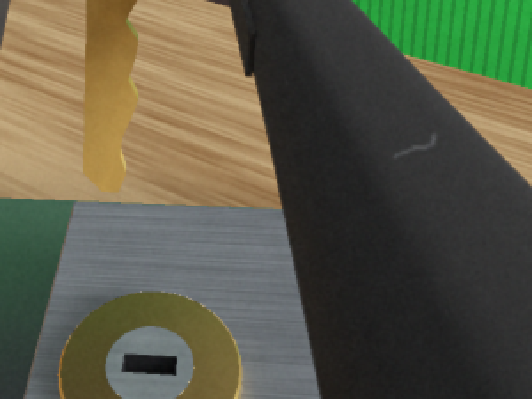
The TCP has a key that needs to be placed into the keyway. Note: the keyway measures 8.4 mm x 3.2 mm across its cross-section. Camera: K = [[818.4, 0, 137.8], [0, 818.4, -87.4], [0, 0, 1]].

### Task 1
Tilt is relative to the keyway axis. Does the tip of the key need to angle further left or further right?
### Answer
Further right

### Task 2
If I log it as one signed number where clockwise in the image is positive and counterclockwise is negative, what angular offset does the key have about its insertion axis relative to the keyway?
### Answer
-8.3°

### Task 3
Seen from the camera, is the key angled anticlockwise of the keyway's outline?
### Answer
Yes

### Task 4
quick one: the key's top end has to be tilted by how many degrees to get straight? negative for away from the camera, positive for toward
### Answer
+8.1°

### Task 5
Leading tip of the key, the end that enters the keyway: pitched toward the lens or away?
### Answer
Toward the lens

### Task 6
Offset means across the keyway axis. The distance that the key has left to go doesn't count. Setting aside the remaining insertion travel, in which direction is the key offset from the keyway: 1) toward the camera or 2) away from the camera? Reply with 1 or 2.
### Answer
2

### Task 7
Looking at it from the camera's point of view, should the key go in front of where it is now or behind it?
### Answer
front

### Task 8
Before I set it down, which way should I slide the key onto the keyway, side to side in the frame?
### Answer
Right
